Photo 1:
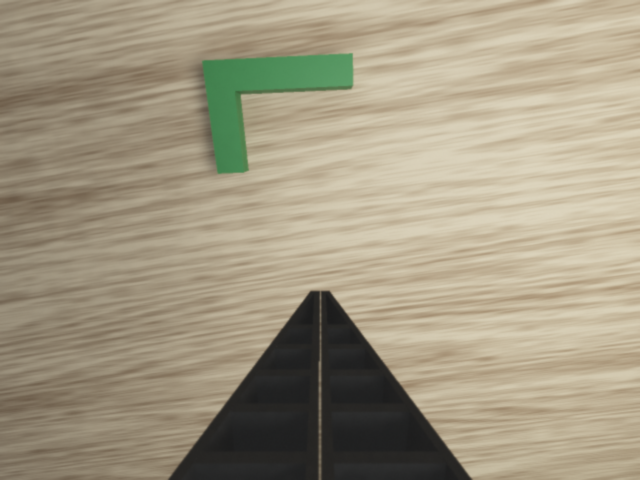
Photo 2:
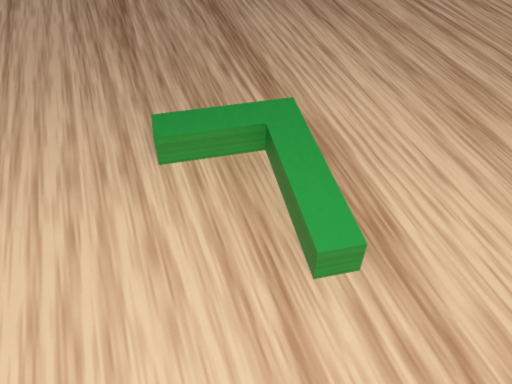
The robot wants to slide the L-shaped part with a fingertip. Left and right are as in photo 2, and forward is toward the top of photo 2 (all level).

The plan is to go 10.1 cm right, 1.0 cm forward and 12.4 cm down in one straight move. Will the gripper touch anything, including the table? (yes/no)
no
